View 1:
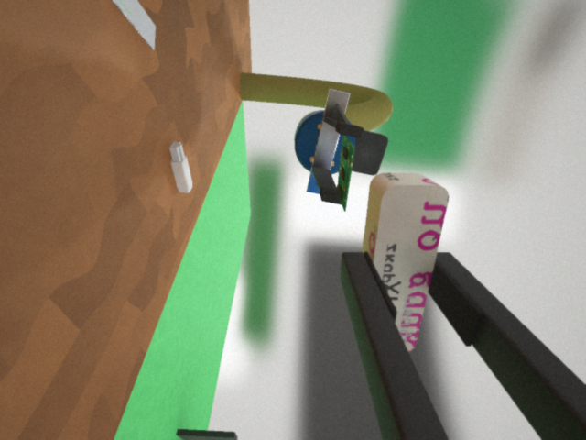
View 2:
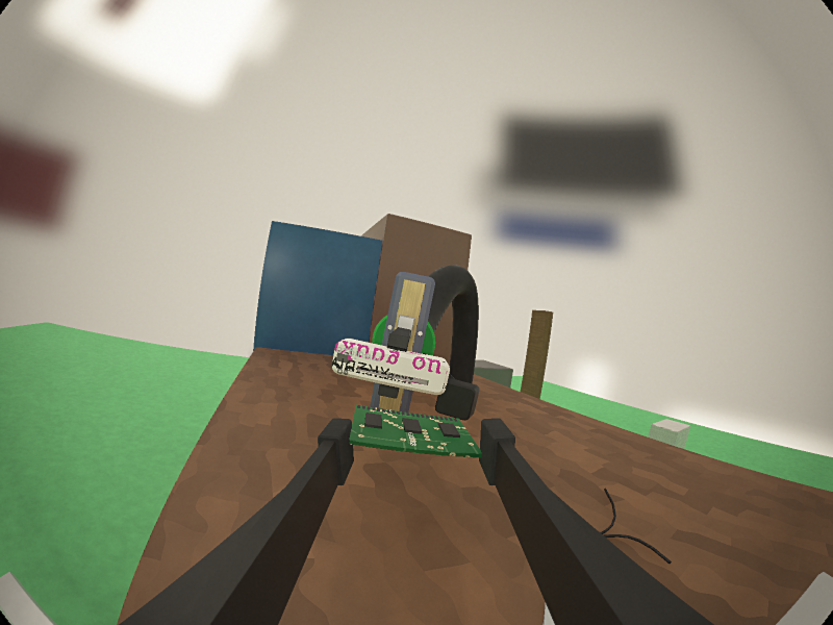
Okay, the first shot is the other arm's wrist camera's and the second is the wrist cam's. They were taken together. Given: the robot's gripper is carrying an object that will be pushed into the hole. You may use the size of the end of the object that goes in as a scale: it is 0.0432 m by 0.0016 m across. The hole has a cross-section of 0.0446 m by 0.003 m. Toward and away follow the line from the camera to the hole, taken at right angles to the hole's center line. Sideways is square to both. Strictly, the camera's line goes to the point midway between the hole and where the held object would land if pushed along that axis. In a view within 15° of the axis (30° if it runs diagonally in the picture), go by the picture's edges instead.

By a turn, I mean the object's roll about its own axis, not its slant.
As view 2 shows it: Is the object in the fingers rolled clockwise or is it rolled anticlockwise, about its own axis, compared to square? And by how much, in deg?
clockwise, 10 degrees
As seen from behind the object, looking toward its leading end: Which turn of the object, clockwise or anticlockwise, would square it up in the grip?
anticlockwise
